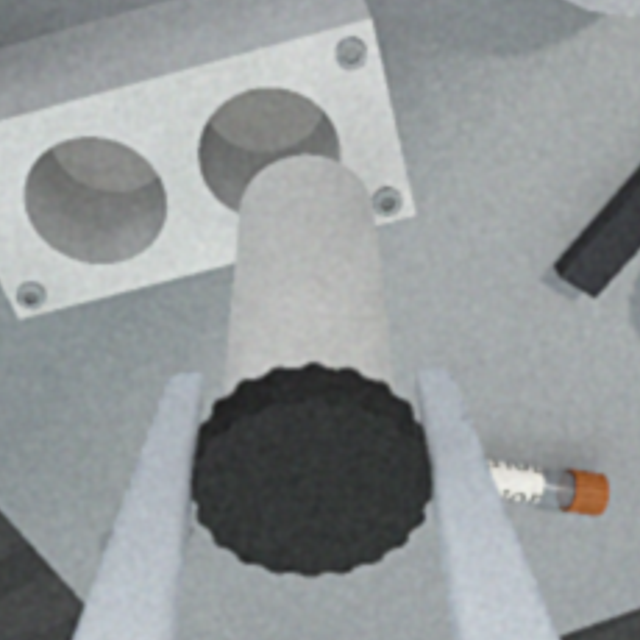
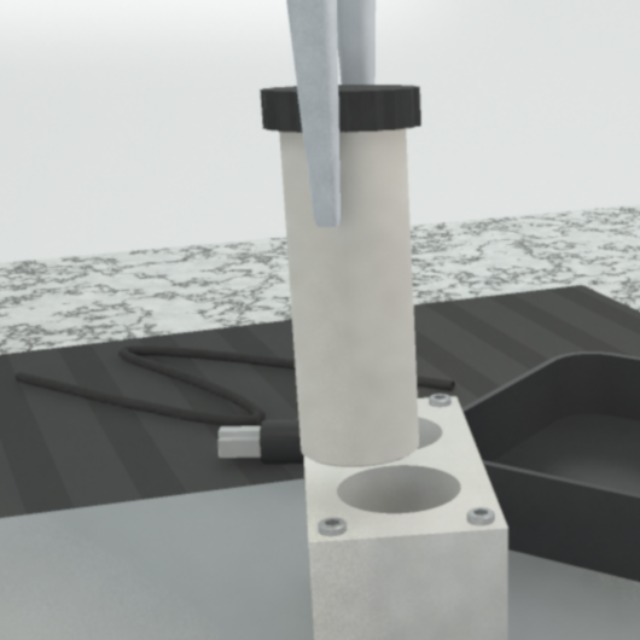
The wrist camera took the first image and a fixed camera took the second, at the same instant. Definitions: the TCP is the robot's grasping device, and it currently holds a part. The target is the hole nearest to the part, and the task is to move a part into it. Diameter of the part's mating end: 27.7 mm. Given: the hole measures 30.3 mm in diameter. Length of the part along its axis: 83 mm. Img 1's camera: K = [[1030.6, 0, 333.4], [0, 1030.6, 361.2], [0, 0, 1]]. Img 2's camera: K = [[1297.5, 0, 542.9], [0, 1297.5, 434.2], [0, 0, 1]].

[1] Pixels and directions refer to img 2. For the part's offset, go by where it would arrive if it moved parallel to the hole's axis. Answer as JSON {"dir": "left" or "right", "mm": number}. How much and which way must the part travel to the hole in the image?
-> {"dir": "right", "mm": 8.8}
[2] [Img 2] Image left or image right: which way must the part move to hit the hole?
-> Image right
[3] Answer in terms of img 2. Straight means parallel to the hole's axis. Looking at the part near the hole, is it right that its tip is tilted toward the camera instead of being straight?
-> Yes
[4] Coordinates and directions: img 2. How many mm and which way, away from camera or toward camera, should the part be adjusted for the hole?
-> 5.4 mm away from the camera.
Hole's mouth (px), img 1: (269, 156)
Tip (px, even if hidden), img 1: (306, 214)
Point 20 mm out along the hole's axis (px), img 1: (273, 198)
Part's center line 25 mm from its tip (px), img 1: (308, 278)
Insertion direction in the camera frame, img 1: [-0.09, -0.57, 0.81]
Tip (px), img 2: (360, 450)
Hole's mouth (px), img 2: (399, 488)
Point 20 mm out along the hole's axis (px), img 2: (396, 411)
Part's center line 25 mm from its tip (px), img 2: (355, 347)
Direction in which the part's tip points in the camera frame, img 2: [0.01, 0.95, 0.30]
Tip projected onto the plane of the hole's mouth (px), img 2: (362, 498)
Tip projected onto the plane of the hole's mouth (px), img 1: (303, 188)
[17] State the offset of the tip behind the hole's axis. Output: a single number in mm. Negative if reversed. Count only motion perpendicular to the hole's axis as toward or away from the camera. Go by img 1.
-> 8.2
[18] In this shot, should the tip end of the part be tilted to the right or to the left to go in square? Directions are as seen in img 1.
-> It should be tilted to the left.
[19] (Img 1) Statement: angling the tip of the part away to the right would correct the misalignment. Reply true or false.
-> false
